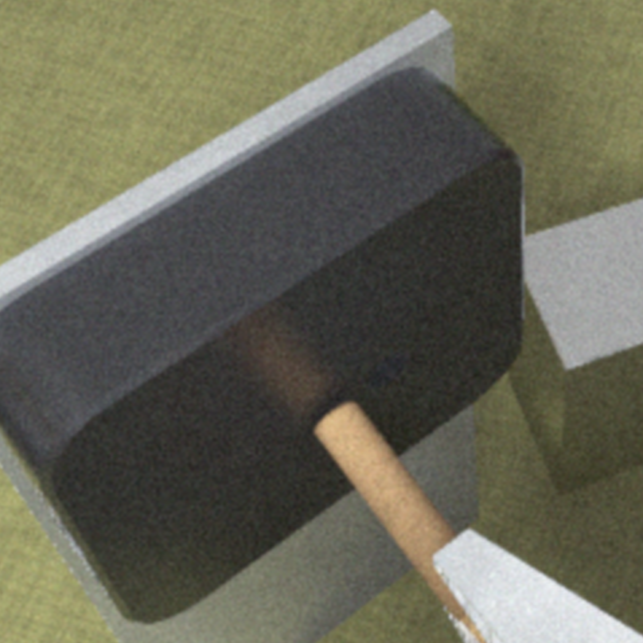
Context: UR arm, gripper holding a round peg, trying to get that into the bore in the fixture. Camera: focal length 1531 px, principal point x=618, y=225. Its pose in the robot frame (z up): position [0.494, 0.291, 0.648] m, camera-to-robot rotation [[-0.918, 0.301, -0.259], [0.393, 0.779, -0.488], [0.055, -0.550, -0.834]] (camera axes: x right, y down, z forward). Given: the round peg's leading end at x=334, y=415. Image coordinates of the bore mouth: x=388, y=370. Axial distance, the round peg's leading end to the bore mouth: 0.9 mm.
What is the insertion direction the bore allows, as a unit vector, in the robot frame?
[0.31, -0.95, 0.00]

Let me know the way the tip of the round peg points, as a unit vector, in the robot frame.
[0.29, -0.93, 0.21]

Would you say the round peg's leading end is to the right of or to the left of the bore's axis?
Left

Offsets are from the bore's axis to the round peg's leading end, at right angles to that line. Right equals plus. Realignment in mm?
11.3 mm

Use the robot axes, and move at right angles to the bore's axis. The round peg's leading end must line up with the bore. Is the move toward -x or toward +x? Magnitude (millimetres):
10.9 mm -x

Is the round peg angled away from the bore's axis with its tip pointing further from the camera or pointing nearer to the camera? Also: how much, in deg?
12 deg nearer

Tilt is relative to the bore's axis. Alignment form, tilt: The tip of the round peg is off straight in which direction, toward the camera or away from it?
The tip is off straight by 12° toward the camera.

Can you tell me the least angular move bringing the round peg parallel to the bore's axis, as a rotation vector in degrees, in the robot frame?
[12, 4, 1]

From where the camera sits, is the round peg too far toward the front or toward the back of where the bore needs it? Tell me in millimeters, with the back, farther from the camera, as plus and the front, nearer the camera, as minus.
-2.1 mm

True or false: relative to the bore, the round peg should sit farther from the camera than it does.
True

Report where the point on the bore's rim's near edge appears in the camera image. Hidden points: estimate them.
x=381, y=361

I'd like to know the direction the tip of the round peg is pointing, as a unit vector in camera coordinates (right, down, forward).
[-0.62, -0.75, 0.20]

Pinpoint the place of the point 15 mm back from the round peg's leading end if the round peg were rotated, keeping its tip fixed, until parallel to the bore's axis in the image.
x=389, y=481

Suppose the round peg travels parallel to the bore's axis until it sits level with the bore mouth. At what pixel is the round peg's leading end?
x=331, y=411
